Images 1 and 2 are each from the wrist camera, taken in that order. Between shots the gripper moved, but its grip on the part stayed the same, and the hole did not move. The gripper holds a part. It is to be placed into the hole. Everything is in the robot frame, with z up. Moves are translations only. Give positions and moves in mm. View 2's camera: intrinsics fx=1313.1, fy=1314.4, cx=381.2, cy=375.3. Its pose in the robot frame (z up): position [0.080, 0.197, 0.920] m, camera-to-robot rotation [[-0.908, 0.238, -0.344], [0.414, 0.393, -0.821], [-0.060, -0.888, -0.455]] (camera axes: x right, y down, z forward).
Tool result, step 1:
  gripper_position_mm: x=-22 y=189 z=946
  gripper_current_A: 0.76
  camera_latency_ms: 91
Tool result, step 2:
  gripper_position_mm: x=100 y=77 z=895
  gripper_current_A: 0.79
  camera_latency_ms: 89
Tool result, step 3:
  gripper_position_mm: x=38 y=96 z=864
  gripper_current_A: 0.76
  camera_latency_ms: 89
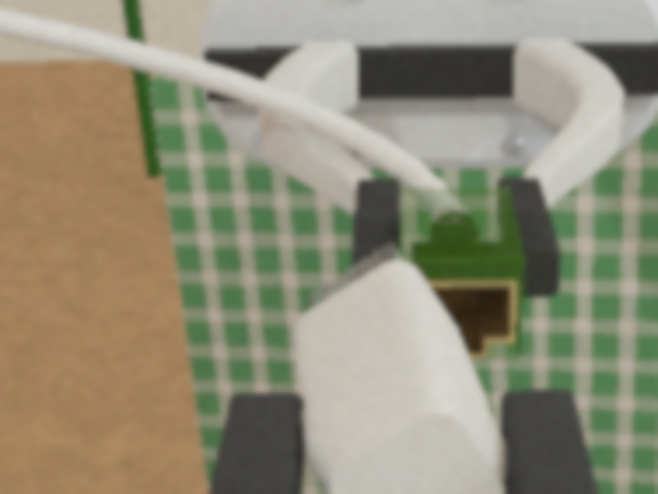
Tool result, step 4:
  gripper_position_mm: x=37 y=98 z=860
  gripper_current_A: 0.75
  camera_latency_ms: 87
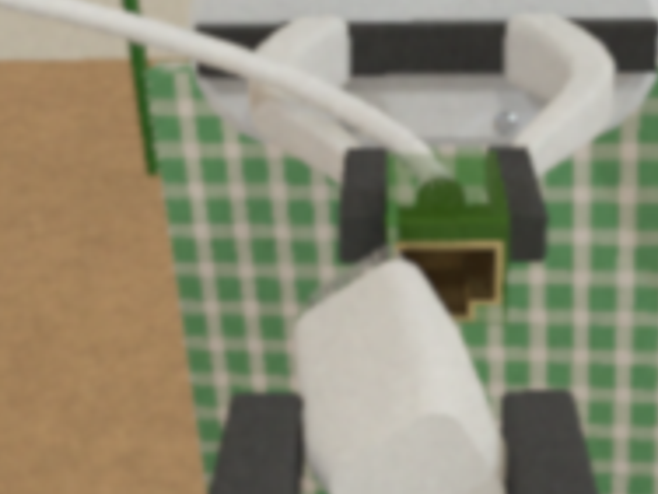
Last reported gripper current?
0.75 A

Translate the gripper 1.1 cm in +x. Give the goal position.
x=48 y=98 z=860

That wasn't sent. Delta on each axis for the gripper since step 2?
x=-63 y=21 z=-35

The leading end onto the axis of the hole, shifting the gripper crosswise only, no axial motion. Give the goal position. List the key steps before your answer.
Now at x=37 y=98 z=860
Move by x=-9 y=4 z=-2
x: 37 - 9 = 28
y: 98 + 4 = 102
z: 860 - 2 = 858
Answer: x=28 y=102 z=858
